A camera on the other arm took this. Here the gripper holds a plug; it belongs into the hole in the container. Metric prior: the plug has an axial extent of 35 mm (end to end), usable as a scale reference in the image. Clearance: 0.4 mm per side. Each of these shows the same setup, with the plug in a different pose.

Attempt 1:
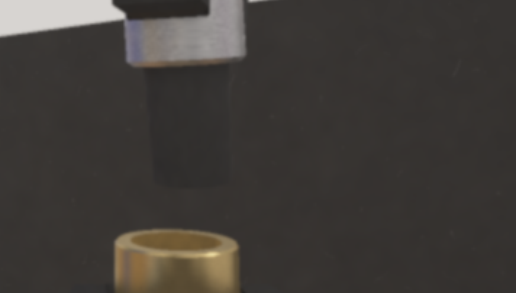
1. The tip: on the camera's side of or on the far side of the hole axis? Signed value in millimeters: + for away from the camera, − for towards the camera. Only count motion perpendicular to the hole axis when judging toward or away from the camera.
2.9
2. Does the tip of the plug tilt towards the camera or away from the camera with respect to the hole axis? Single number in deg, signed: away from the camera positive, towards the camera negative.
6

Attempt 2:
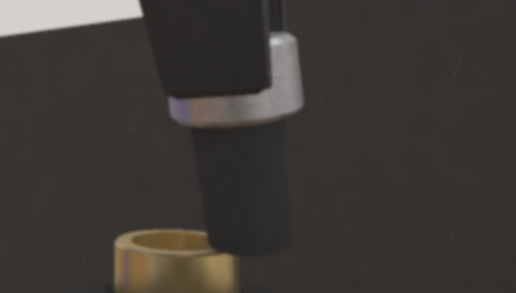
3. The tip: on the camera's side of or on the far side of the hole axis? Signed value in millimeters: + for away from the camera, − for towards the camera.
-4.2
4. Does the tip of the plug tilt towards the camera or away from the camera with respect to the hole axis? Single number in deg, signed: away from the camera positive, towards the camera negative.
10

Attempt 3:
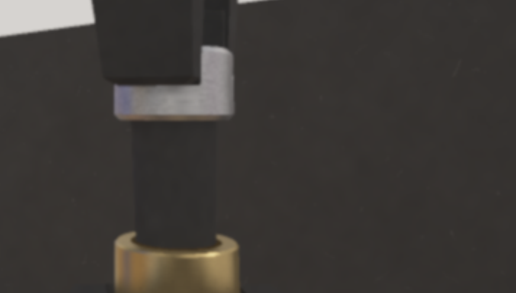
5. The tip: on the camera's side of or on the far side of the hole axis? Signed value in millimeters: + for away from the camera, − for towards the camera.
0.0
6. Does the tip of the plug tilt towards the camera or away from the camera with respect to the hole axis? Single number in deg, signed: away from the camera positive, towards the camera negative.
0
